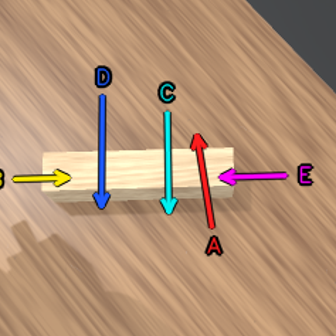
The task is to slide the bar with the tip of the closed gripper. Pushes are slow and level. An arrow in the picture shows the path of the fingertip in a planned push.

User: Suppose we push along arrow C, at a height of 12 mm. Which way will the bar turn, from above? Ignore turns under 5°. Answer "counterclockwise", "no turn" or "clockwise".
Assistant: clockwise
